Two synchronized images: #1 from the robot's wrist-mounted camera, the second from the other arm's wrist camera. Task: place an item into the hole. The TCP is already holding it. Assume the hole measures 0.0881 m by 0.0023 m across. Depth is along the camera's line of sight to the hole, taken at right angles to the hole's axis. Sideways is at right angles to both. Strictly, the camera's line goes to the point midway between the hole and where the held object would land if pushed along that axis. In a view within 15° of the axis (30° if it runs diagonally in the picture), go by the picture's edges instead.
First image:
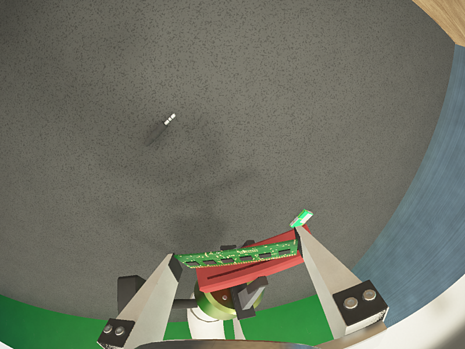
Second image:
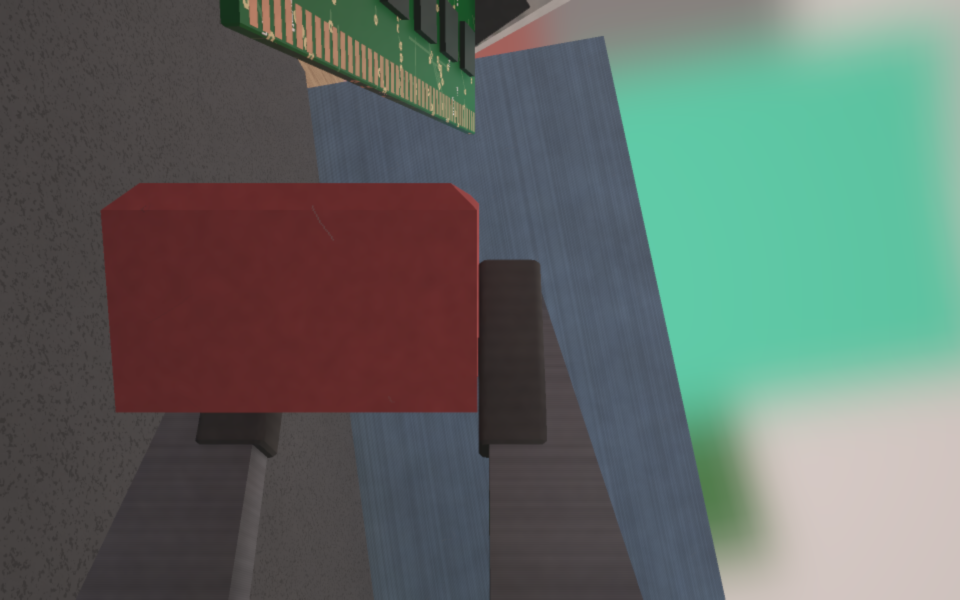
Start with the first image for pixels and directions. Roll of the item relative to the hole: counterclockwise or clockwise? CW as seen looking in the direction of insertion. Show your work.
Across its leading end, its midline runs from (193, 267) to (293, 254)
Matched to the hole, that would run from (193, 276) to (290, 245)
So it's rolled about 11° clockwise
Answer: clockwise

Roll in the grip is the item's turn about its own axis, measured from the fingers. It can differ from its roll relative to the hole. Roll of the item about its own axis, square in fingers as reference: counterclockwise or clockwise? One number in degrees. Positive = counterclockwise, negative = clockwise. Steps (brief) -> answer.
Across its leading end, its midline runs from (193, 267) to (293, 254)
Square in the fingers, that would run from (193, 271) to (292, 250)
So it's rolled about 5° clockwise
Answer: -5

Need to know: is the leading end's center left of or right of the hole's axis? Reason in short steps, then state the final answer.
Leading end at (241, 262), hole at (256, 264)
Gap along the axis ≈ 11.4 mm
Pushed straight in, it lands at (244, 266)
Its miss has a component of 11.4 px left
Scale that way ≈ 1.19 px/mm
Offset = 11.4 / 1.19 = 9.6 mm
Answer: left

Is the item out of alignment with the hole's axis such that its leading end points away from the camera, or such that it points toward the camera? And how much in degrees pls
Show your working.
If it were straight, the item would be seen about 20° from end-on
It's seen about 20° from end-on
Its rear end leans 20 - 20 = 0°
Answer: 0°
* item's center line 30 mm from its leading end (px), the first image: (232, 250)
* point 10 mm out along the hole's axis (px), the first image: (254, 260)
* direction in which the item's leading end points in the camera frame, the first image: [0.24, 0.64, 0.73]
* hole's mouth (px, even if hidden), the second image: (421, 191)
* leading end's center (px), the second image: (404, 104)
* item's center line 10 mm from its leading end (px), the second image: (403, 27)
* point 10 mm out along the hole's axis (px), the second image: (420, 123)
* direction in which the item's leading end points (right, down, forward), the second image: [0.00, 0.99, 0.14]
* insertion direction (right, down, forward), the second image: [0.00, 0.99, 0.14]
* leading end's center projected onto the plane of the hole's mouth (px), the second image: (406, 190)
